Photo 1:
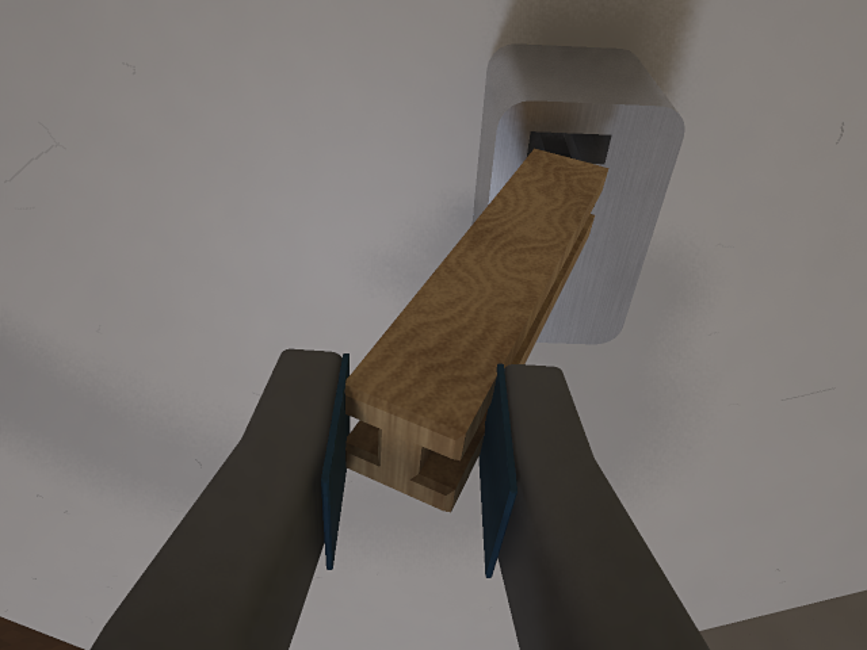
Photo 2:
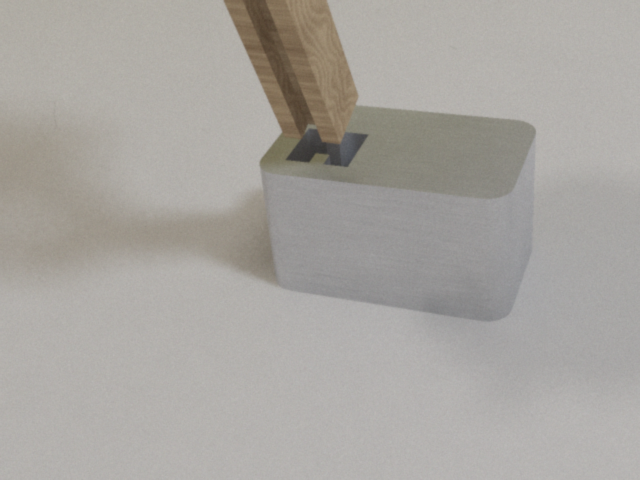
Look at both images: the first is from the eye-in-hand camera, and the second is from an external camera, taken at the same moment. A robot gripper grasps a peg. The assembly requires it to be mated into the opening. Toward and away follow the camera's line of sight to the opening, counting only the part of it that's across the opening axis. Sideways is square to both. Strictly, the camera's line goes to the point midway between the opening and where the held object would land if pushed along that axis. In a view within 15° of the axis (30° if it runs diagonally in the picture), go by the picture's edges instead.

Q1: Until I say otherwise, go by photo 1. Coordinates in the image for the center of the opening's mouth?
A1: (563, 170)
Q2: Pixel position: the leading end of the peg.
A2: (563, 191)
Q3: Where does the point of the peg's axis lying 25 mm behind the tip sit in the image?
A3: (534, 236)
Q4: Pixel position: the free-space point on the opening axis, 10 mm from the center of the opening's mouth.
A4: (569, 188)
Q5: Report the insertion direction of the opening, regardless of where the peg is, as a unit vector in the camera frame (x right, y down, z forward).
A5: [0.01, -0.65, 0.76]
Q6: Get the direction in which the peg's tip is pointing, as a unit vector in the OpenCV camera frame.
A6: [0.41, -0.57, 0.71]
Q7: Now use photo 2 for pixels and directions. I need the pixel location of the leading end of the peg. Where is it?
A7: (322, 118)
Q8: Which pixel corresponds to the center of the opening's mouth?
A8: (327, 147)
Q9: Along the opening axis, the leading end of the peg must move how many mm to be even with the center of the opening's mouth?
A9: 11.3 mm
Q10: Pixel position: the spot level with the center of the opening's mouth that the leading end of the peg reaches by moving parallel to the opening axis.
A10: (325, 149)
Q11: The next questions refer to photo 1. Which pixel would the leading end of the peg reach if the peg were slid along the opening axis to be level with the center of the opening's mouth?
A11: (557, 170)
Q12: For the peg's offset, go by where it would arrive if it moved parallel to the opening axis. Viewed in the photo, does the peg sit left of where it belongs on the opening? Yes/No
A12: Yes
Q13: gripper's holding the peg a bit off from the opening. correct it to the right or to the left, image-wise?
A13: to the right
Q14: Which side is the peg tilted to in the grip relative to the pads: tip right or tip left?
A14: Right
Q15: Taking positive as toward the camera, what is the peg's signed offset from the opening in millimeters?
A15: +0.8 mm
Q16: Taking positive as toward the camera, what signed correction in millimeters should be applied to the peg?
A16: -0.8 mm
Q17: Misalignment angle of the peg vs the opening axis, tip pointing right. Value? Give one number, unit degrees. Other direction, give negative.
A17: 21
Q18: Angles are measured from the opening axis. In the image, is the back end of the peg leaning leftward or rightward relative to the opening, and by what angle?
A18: Leftward, 21°
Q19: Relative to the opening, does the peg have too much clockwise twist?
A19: Yes.
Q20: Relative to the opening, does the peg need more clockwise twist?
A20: No.
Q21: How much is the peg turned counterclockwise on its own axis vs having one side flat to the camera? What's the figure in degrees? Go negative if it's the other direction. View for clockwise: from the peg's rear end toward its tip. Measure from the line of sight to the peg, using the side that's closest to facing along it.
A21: 17
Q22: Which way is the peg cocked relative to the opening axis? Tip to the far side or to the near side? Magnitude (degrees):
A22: 12° to the far side
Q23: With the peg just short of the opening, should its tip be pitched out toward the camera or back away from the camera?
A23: Out toward the camera
